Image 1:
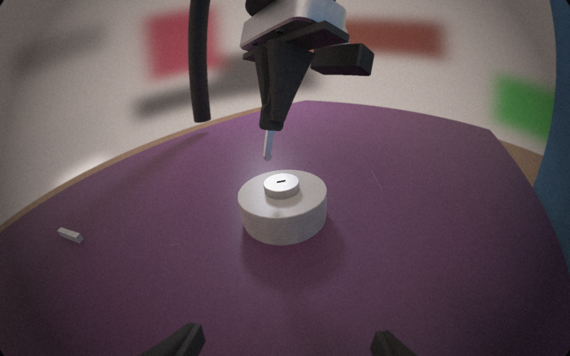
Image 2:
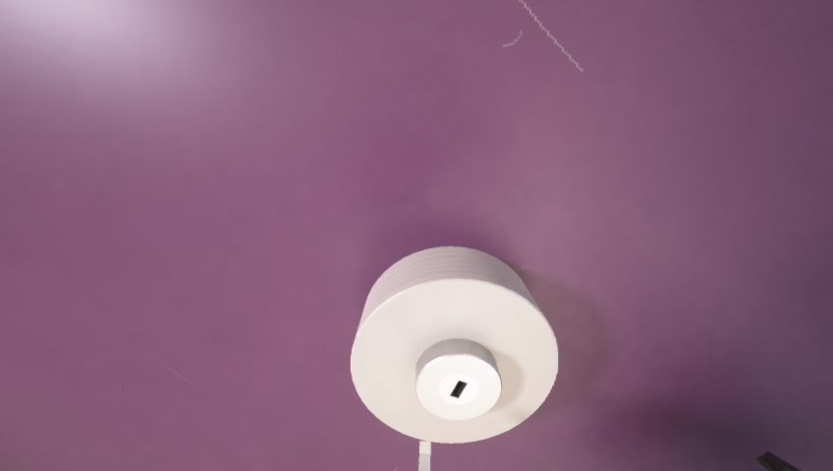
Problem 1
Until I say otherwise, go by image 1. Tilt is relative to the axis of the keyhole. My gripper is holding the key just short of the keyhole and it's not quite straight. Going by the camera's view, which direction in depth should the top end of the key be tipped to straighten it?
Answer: Toward the camera
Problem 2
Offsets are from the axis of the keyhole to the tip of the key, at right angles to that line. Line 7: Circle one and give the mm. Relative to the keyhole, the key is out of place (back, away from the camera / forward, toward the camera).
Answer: Back, away from the camera, 7 mm
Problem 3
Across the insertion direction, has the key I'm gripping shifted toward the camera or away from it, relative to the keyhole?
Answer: It has shifted away from the camera.
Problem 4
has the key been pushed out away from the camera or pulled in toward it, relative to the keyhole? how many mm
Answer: pushed out away from the camera, 7 mm
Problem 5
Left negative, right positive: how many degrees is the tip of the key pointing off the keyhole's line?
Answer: -13°
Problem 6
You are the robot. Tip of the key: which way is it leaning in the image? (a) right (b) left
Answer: b
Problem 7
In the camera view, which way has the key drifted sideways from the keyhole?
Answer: To the left
